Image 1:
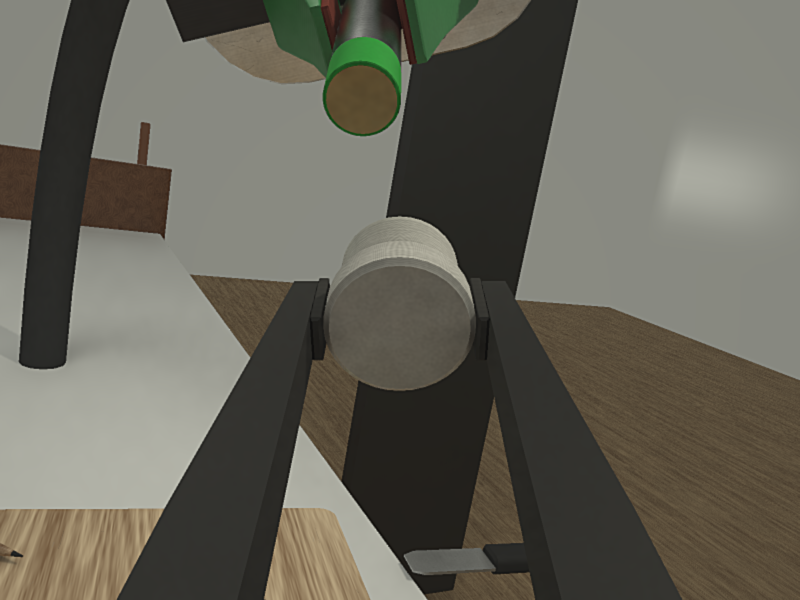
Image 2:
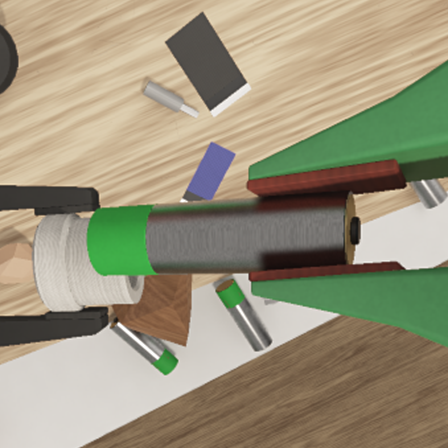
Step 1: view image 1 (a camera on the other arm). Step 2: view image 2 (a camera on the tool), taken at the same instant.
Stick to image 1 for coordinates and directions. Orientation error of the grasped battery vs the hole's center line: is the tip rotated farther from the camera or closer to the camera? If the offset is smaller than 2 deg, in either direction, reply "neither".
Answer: Farther

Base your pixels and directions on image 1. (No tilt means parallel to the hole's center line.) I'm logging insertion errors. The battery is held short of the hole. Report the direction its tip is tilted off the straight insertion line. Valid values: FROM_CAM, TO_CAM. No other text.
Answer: FROM_CAM

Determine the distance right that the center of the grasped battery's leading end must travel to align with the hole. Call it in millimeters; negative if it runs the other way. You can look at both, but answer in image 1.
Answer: 10

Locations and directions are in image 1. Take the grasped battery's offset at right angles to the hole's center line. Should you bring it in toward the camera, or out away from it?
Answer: Out away from it

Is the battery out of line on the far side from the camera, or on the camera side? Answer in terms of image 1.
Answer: On the camera side, 33 mm.
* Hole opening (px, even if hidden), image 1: (399, 271)
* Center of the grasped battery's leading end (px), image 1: (361, 100)
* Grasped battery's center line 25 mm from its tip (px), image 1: (367, 53)
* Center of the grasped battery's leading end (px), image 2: (101, 242)
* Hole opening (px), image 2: (134, 259)
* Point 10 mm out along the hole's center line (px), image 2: (172, 257)
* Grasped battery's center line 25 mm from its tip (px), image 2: (215, 237)
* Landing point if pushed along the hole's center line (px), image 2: (95, 242)
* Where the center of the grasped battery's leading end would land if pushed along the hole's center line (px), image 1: (361, 102)

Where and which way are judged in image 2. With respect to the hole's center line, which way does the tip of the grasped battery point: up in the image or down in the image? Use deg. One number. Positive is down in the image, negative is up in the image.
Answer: -1

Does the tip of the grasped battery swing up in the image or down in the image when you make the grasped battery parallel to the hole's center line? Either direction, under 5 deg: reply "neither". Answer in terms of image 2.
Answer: neither
